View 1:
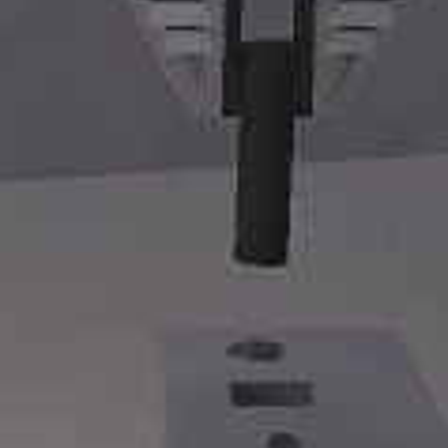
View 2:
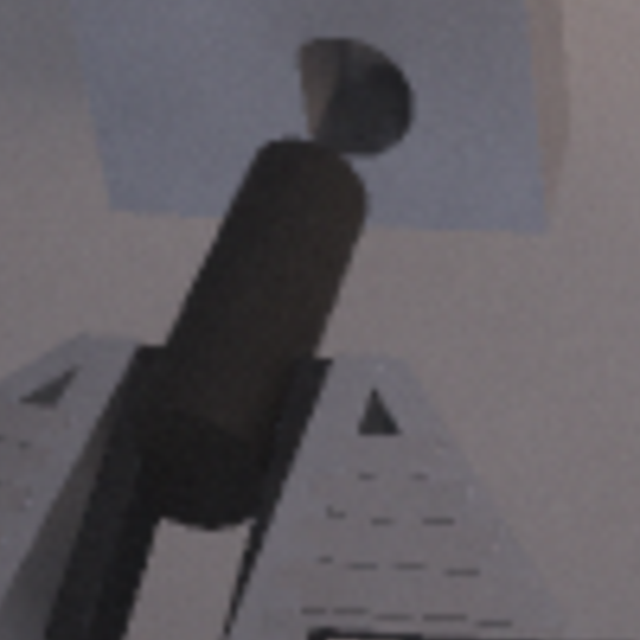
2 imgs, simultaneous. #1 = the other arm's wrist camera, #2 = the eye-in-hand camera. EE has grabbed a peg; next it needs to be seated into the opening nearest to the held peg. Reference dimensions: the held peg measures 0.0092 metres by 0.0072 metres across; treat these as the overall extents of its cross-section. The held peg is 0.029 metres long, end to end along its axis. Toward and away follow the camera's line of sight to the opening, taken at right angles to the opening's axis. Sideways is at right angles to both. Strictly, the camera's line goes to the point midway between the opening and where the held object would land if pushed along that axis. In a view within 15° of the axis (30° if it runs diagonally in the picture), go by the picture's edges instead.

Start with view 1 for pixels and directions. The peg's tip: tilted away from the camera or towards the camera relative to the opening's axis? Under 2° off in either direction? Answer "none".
none
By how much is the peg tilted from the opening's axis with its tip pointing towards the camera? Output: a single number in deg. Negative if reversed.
0.0
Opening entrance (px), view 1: x=263, y=350
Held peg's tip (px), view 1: x=266, y=259
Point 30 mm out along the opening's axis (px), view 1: x=271, y=136
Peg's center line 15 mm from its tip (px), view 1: x=271, y=149
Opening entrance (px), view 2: x=345, y=98
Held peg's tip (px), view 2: x=303, y=195
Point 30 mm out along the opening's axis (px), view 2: x=240, y=343
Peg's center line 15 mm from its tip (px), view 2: x=247, y=325
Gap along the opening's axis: 13 mm
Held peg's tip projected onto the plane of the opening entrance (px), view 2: x=345, y=98
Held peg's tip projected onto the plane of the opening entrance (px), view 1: x=263, y=350
